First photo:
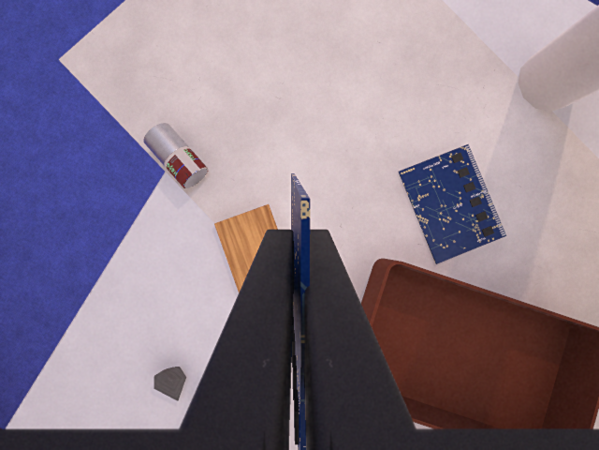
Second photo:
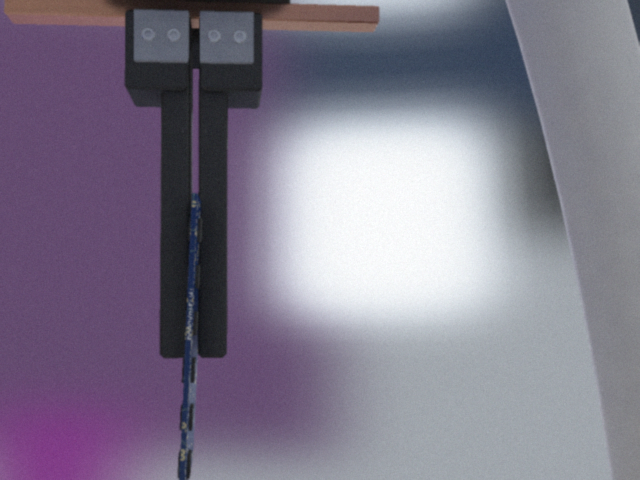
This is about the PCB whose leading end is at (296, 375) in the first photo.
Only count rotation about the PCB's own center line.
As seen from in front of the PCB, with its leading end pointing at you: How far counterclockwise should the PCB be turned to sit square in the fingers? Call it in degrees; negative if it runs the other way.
2
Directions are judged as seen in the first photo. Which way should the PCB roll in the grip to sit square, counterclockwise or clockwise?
clockwise
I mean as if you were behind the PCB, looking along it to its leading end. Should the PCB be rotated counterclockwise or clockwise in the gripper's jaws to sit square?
clockwise
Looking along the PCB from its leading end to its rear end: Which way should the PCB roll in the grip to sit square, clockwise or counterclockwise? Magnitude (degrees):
counterclockwise, 2°
